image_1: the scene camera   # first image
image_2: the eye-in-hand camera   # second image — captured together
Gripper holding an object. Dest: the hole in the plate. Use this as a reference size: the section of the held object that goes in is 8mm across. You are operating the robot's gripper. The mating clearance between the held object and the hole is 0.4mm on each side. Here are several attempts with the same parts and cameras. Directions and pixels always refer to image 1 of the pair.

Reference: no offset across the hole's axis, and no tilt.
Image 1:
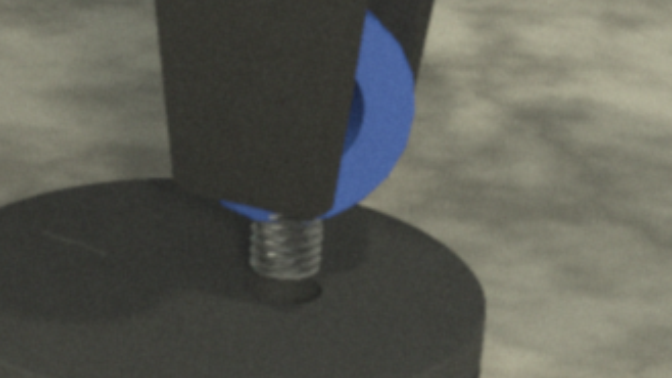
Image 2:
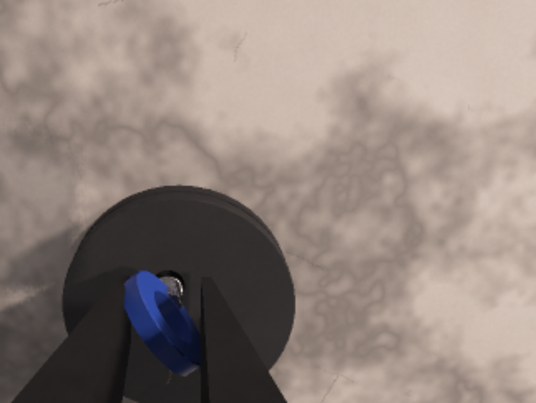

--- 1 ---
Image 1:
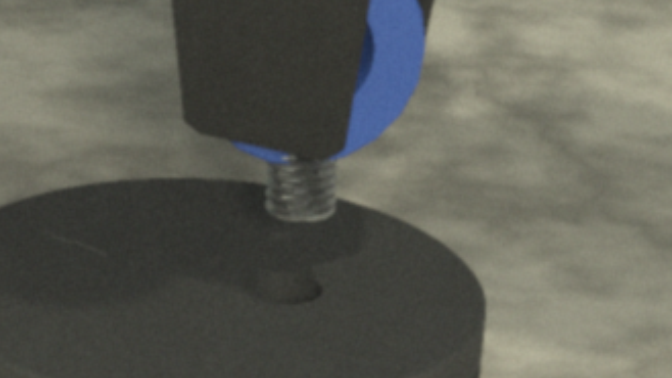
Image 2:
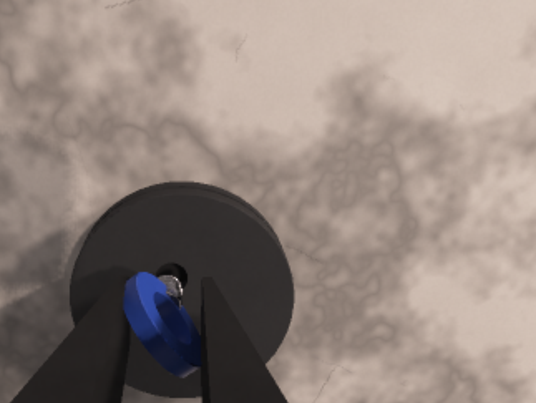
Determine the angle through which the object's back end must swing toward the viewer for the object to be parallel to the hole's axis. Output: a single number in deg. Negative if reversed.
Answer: 1

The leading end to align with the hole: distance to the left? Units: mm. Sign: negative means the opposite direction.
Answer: 1.3

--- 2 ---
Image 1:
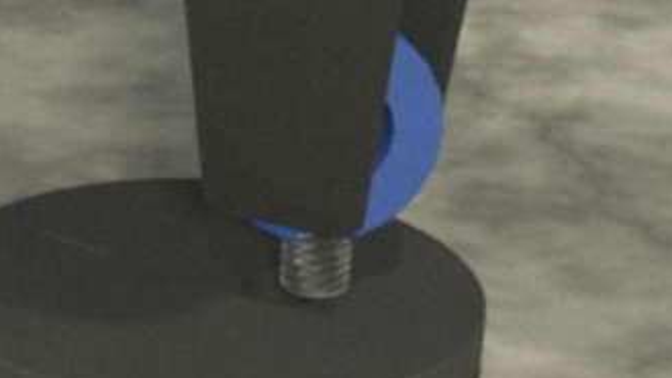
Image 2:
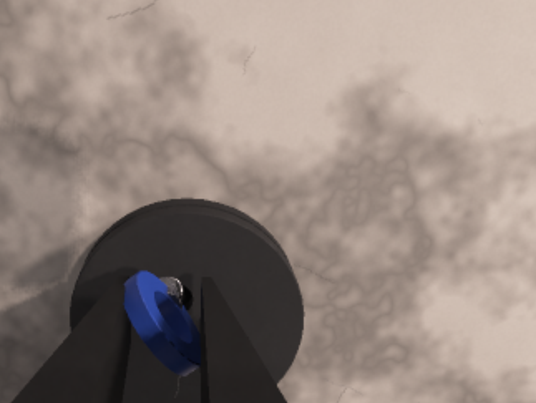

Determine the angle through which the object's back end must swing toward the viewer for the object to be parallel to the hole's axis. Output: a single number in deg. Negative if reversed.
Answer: 0

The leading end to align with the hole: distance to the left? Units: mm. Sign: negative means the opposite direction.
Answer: 3.4

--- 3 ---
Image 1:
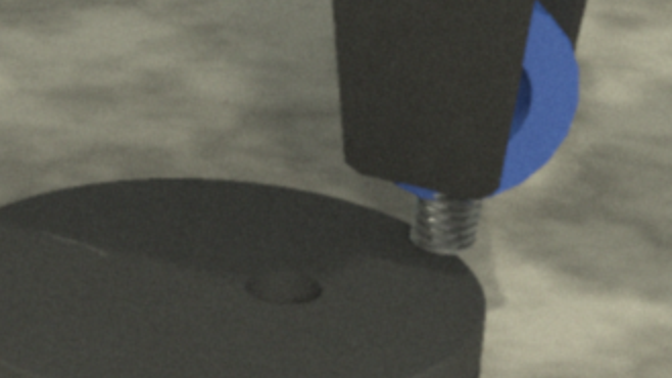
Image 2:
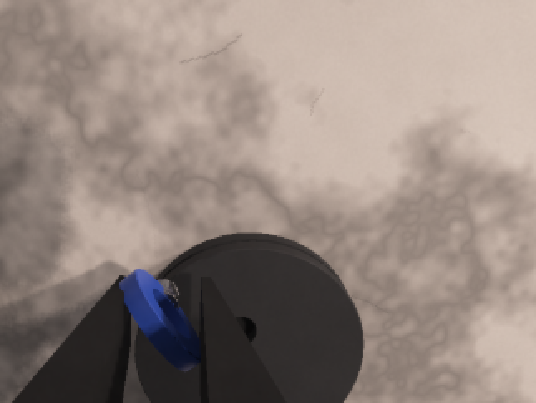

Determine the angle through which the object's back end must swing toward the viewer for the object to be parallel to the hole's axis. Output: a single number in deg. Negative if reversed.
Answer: -4

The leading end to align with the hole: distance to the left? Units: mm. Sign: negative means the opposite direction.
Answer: 17.7

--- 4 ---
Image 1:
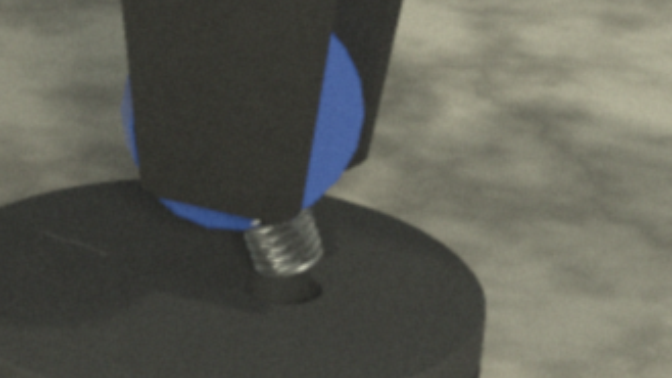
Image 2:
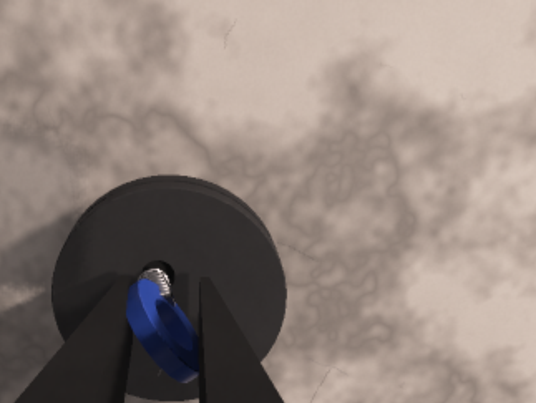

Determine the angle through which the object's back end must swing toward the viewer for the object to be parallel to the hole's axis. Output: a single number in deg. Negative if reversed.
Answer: -6

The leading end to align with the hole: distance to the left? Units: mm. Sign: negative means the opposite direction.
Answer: 0.5

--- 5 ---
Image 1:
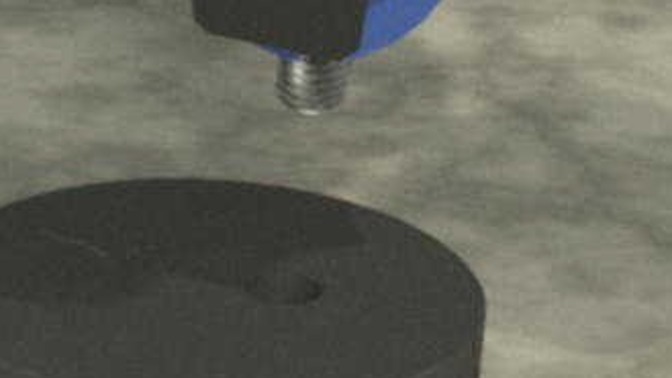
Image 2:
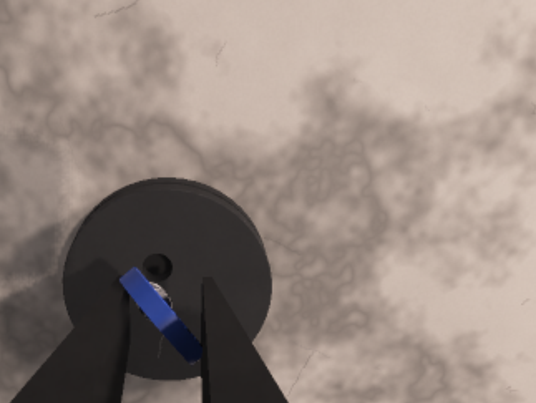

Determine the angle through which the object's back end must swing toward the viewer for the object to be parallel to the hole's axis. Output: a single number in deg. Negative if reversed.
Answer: -16

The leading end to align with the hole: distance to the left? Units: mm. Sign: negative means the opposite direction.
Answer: 1.4
